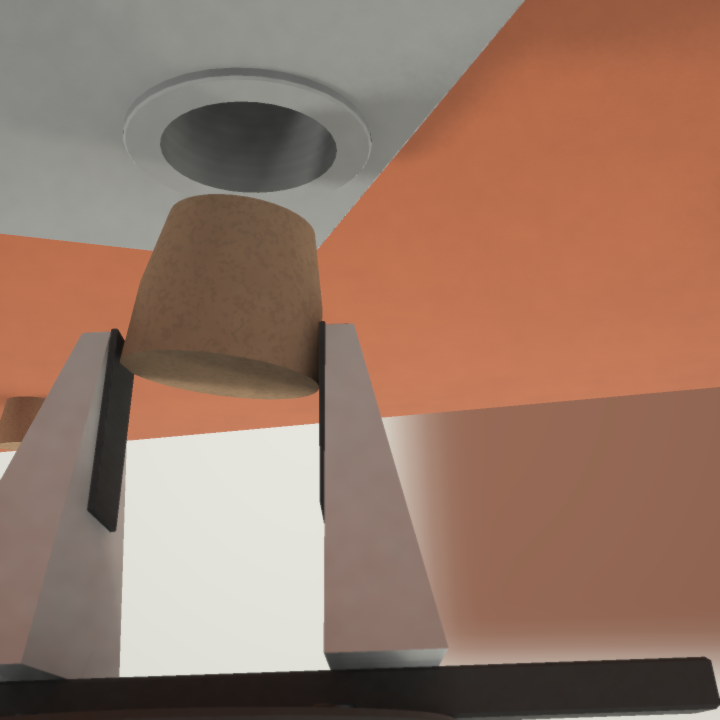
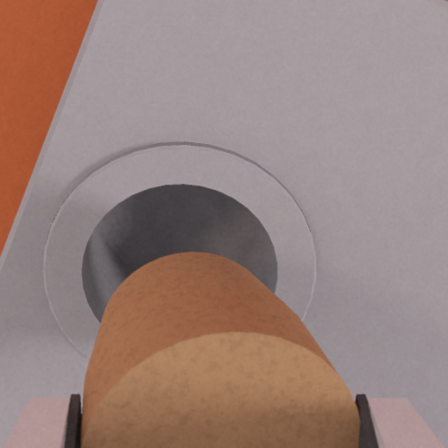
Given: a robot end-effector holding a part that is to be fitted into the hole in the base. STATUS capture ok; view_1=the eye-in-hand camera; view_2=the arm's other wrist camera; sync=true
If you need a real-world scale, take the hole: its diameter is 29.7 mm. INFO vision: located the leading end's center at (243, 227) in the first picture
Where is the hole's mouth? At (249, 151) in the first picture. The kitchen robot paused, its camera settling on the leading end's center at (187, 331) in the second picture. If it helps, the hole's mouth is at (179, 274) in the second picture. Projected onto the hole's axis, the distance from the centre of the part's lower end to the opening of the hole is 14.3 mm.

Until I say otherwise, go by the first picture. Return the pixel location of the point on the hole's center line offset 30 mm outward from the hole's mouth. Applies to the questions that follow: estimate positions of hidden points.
(249, 319)
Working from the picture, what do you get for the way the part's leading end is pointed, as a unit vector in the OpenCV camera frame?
[0.10, -0.96, 0.25]
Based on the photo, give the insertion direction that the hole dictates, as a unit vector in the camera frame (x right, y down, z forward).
[-0.03, -0.96, 0.26]
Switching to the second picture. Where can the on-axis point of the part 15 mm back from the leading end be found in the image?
(206, 399)
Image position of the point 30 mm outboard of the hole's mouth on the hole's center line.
(182, 399)
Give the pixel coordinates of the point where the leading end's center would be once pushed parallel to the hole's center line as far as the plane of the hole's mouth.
(185, 279)
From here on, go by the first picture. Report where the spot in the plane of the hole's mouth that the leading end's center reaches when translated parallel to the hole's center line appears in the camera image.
(243, 149)
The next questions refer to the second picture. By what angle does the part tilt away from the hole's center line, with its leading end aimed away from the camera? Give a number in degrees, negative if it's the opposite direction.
0.4
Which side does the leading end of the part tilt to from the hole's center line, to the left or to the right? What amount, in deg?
7.6° left
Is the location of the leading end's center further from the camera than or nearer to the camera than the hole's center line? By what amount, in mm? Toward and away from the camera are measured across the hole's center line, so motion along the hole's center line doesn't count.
1 mm further
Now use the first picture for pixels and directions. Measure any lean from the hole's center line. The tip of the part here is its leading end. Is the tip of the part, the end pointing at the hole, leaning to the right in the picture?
Yes
